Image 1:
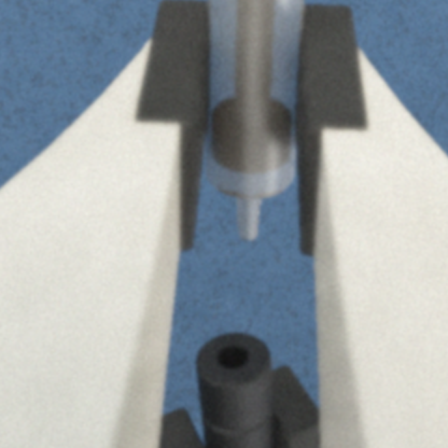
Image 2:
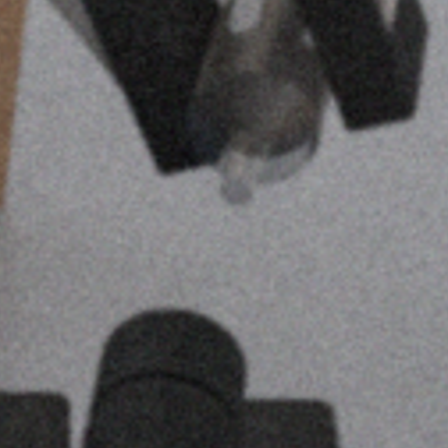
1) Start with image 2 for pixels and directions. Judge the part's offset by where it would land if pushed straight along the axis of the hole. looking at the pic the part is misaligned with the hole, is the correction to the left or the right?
to the left
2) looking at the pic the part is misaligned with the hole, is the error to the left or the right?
to the right
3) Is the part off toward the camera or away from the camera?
toward the camera
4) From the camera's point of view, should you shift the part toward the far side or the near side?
The far side
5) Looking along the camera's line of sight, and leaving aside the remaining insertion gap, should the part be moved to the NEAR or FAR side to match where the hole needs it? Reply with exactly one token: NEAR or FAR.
FAR
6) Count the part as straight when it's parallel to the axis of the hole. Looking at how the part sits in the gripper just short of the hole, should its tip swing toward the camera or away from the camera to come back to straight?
Its tip should swing 4° toward the camera.
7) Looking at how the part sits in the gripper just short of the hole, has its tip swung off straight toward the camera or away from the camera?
Its tip has swung 4° away from the camera.
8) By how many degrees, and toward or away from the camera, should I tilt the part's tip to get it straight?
4 degrees, toward the camera.
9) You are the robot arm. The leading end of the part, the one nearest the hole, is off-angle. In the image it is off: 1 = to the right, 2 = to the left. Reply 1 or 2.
2
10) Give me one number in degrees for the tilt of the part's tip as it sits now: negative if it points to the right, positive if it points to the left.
+4°
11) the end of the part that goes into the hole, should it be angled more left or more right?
right
